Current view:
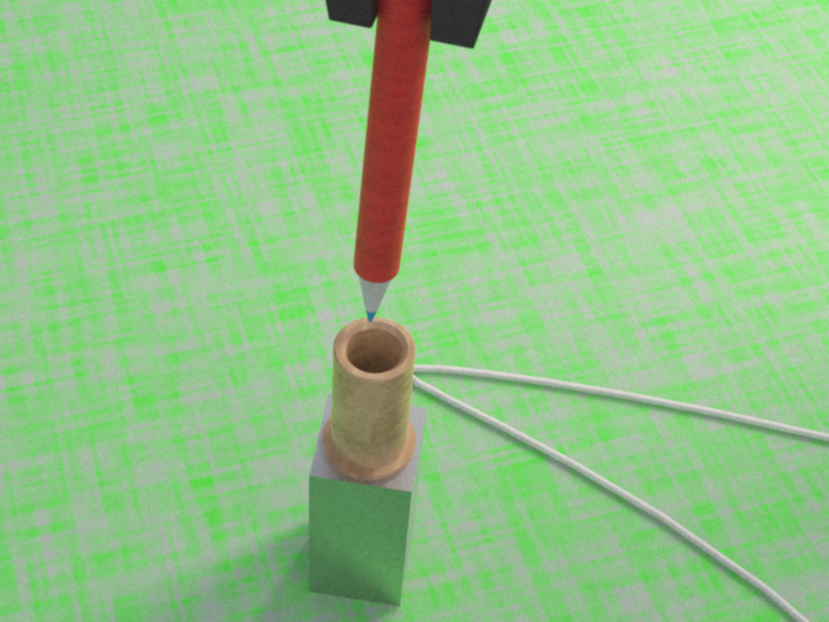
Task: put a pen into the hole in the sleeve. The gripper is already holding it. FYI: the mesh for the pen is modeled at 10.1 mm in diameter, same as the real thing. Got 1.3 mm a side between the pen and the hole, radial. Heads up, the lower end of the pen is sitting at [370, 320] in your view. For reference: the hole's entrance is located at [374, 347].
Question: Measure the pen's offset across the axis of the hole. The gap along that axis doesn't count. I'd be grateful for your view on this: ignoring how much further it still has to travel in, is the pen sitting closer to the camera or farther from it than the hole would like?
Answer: farther
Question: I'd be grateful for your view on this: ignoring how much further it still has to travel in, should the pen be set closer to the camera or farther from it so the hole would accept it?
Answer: closer
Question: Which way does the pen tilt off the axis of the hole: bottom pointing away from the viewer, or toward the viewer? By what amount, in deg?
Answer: 1° away
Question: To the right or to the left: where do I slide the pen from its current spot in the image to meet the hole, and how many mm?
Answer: To the right, 1.3 mm
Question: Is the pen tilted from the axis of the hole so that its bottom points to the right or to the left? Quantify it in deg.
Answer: 2° left
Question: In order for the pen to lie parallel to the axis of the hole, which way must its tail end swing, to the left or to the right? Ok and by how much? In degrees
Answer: 2° left
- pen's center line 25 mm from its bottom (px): [378, 247]
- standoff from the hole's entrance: 1.4 mm
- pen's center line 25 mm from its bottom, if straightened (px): [374, 245]
